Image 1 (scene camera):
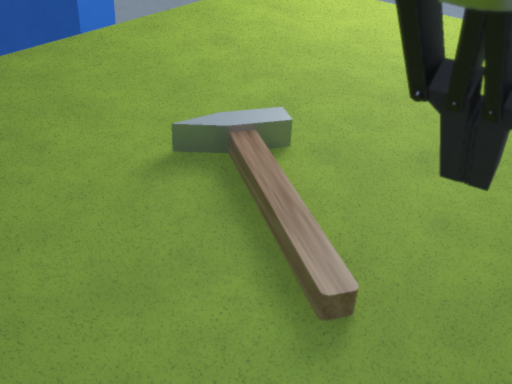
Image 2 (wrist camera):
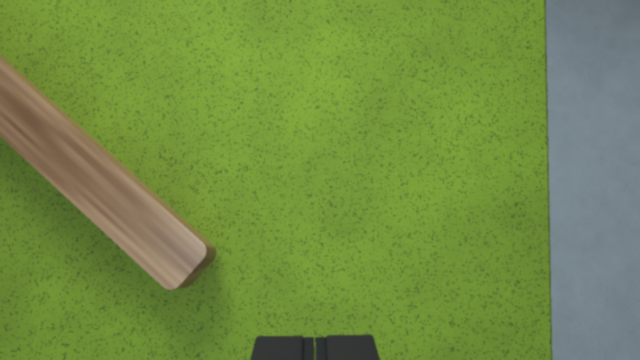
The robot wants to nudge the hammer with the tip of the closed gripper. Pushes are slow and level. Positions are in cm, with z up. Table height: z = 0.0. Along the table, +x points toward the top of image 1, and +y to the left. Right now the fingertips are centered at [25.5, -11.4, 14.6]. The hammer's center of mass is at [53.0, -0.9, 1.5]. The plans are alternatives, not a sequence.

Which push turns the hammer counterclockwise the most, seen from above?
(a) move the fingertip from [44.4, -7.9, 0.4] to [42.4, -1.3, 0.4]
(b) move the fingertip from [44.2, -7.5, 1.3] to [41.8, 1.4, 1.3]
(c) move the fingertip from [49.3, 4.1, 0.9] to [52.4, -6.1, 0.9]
(c)

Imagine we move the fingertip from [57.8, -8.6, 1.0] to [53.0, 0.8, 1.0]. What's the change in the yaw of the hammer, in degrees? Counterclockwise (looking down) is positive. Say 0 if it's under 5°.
21

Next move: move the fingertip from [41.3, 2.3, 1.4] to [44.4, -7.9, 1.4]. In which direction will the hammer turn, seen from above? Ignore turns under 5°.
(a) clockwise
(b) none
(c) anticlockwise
c

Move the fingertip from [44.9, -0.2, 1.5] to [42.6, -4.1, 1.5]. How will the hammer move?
It slides, and turns counterclockwise by about 15° (seen from above).

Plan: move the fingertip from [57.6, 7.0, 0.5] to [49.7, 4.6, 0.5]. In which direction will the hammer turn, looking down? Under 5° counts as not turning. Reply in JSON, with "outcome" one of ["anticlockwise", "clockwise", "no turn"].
{"outcome": "anticlockwise"}

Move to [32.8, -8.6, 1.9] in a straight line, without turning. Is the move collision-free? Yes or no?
No

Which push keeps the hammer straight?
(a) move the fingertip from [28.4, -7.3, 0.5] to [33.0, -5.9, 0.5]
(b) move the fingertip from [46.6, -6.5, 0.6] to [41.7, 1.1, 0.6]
(a)
